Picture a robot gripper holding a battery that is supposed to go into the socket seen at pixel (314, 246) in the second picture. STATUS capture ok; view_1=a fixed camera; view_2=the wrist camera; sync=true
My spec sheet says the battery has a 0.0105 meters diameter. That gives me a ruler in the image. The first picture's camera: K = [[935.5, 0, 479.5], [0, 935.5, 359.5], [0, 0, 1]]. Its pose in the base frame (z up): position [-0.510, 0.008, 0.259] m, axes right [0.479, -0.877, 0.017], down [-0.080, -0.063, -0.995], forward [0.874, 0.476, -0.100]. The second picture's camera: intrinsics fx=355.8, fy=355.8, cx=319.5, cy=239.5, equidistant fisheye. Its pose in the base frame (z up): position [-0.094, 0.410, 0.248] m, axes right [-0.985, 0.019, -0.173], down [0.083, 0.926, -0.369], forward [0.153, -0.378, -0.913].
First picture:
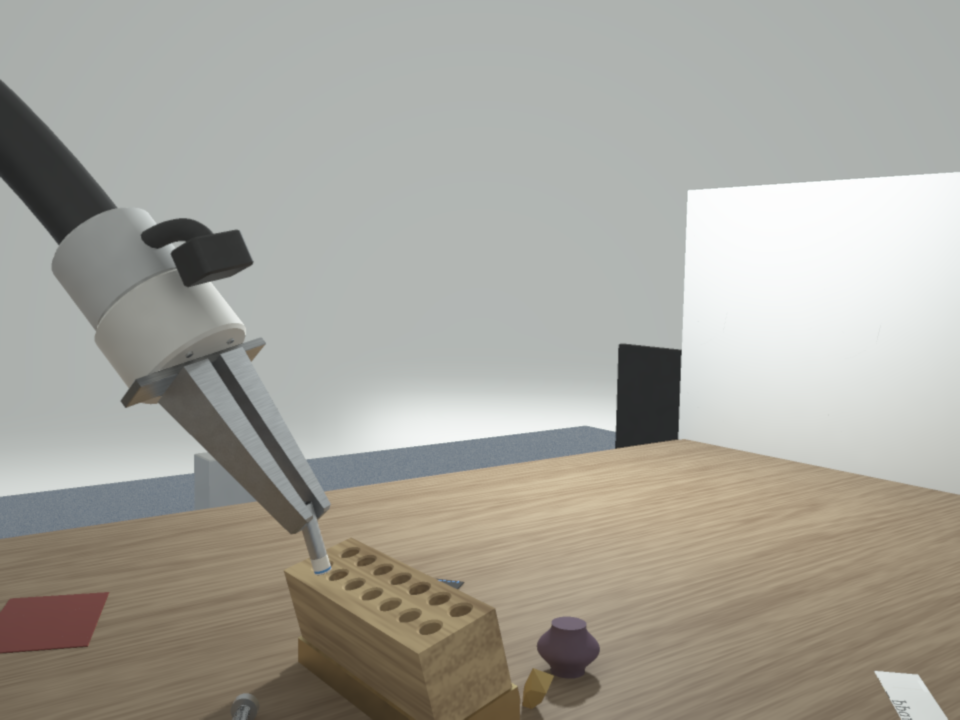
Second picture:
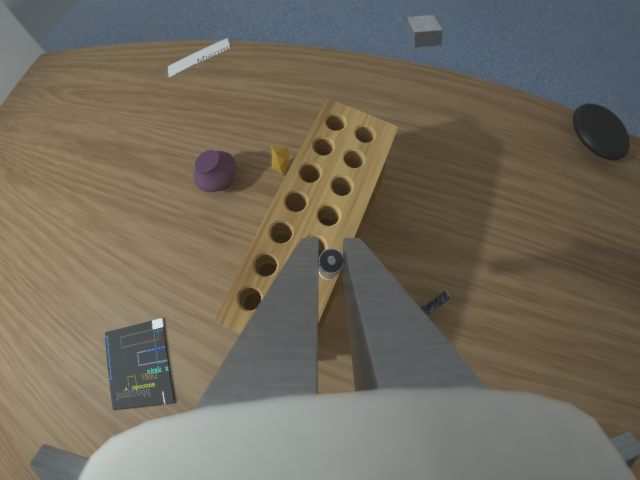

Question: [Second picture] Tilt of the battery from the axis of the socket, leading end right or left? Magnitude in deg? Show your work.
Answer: Leading end at [328, 270]
30 mm back along its center line: [330, 264]
If it were straight, that would be at [335, 257]
The difference has a component of 4.9 px left
At about 2.26 px/mm, that's 4.9 / 2.26 = 2.2 mm
Its rear end leans asin(2.2 / 30) = 4° that way, so its leading end points right
Final answer: 4 deg right

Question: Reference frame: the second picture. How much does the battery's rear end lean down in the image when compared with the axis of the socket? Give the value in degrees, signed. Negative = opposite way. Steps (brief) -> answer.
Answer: Leading end at [328, 270]
30 mm back along its center line: [330, 264]
If it were straight, that would be at [335, 257]
The difference has a component of 7.1 px down in the image
At about 2.22 px/mm, that's 7.1 / 2.22 = 3.2 mm
Its rear end leans asin(3.2 / 30) = 6° that way, so its leading end points up in the image
Final answer: 6

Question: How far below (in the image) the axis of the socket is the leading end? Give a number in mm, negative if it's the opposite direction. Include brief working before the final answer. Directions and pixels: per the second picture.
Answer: Leading end at [328, 270], socket at [314, 246]
Gap along the axis ≈ 10.7 mm
Pushed straight in, it lands at [326, 274]
Its miss has a component of 27.3 px down in the image
Scale that way ≈ 1.76 px/mm
Offset = 27.3 / 1.76 = 15.5 mm
Final answer: 15.5
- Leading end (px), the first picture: [323, 571]
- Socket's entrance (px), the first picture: [353, 583]
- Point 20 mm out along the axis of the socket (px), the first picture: [346, 554]
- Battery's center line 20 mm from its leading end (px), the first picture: [314, 541]
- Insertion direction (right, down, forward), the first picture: [0.19, 0.95, 0.26]
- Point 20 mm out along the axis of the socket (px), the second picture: [316, 236]
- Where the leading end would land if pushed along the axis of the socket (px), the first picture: [327, 587]

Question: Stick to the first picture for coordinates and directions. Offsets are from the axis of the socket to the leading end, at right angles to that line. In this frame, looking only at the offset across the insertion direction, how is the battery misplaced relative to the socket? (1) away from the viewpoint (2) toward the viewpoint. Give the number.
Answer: 1
